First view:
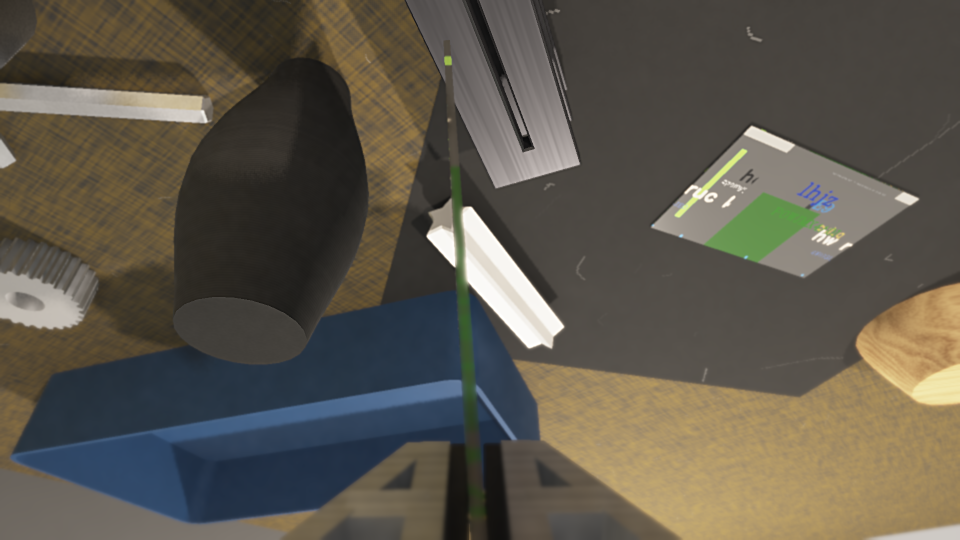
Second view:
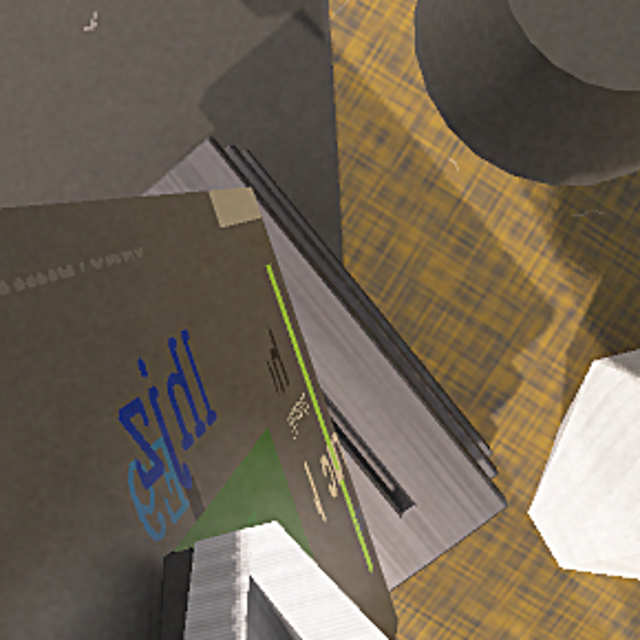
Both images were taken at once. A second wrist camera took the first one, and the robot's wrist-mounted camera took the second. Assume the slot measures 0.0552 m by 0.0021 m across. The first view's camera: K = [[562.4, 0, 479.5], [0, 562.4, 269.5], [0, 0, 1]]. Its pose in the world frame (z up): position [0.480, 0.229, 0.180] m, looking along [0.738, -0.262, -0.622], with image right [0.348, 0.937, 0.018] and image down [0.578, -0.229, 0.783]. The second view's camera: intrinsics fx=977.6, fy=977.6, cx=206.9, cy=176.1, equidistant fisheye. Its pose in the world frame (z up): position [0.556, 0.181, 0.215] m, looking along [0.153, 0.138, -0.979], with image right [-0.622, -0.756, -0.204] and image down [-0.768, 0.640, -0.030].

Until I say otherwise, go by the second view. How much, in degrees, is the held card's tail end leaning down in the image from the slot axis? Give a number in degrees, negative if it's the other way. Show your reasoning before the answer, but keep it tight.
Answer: Tip at (325, 413)
30 mm back along its center line: (278, 499)
If it were straight, that would be at (294, 487)
The difference has a component of 12.5 px down in the image
At about 11.29 px/mm, that's 12.5 / 11.29 = 1.1 mm
Its tail end leans asin(1.1 / 30) = 2° that way, so its tip points up in the image
Answer: 2

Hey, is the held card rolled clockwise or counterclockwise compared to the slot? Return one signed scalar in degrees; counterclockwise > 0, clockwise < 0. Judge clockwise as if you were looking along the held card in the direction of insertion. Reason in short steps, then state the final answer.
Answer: Across its tip, its midline runs from (252, 199) to (391, 610)
Matched to the slot, that would run from (184, 238) to (461, 579)
So it's rolled about 20° clockwise
Answer: -20

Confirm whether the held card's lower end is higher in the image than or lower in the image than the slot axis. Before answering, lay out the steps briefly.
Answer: Tip at (325, 413), slot at (298, 376)
Gap along the axis ≈ 40.7 mm
Pushed straight in, it lands at (348, 358)
Its miss has a component of 18.7 px up in the image
Scale that way ≈ 6.36 px/mm
Offset = 18.7 / 6.36 = 2.9 mm
Answer: Higher

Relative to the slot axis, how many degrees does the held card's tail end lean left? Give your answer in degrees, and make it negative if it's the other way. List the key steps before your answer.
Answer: Tip at (325, 413)
30 mm back along its center line: (278, 499)
If it were straight, that would be at (294, 487)
The difference has a component of 15.7 px left
At about 11.91 px/mm, that's 15.7 / 11.91 = 1.3 mm
Its tail end leans asin(1.3 / 30) = 2° that way, so its tip points right
Answer: 2

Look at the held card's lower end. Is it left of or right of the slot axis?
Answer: Right

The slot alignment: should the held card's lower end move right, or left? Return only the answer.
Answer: Left

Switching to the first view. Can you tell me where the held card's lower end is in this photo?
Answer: (453, 185)

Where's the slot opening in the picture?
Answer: (492, 57)

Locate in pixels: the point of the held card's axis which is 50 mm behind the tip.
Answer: (470, 465)

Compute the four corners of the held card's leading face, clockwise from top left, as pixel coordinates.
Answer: (443, 48), (450, 48), (460, 276), (455, 276)

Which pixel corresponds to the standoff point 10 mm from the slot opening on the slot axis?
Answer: (494, 83)

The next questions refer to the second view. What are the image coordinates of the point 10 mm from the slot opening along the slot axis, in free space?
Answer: (290, 388)

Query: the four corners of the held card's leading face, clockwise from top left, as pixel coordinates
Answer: (248, 201), (256, 198), (395, 609), (388, 611)

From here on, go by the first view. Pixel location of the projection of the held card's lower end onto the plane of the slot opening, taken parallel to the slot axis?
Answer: (455, 58)

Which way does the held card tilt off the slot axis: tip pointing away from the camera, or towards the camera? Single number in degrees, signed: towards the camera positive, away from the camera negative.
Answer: -1
